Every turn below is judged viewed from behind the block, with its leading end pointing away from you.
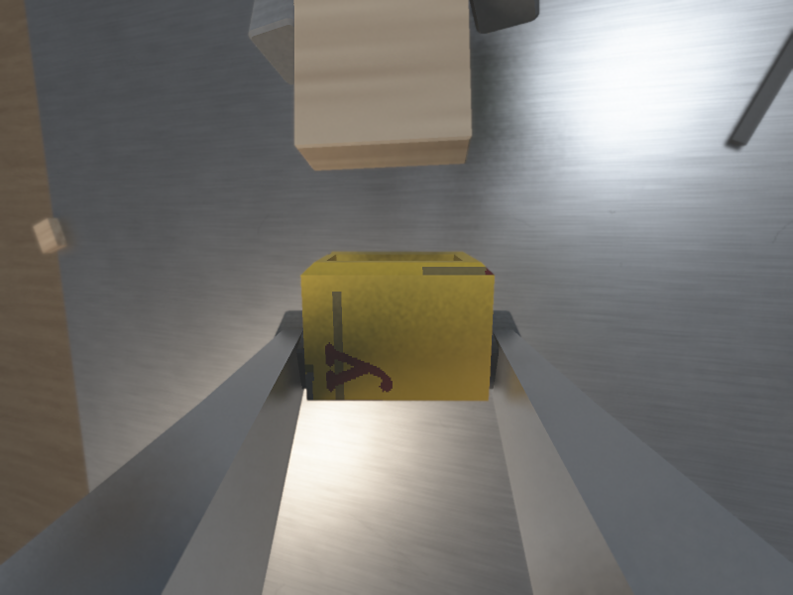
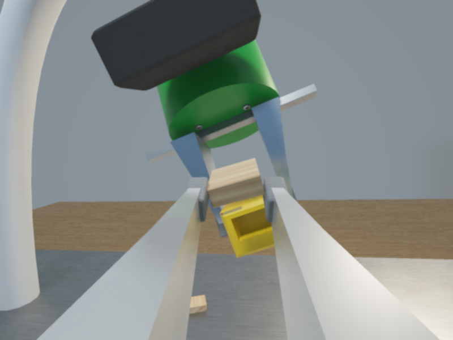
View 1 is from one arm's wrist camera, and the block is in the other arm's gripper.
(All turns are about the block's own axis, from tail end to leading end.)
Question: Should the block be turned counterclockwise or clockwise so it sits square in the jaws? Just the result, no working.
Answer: Clockwise
